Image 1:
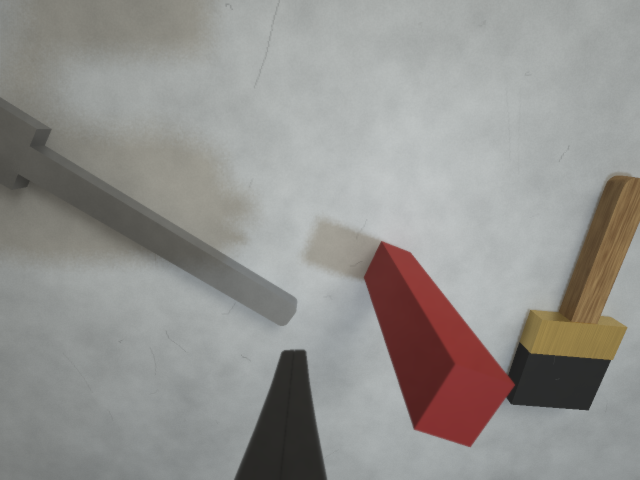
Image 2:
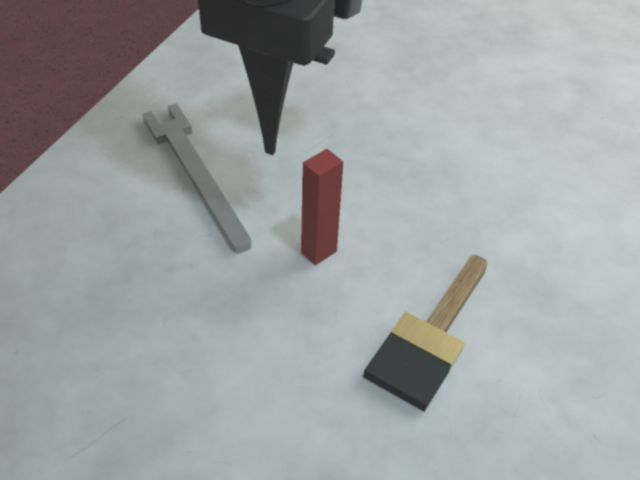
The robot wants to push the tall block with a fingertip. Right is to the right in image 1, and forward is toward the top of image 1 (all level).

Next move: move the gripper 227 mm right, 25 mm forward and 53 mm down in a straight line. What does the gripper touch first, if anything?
The tall block
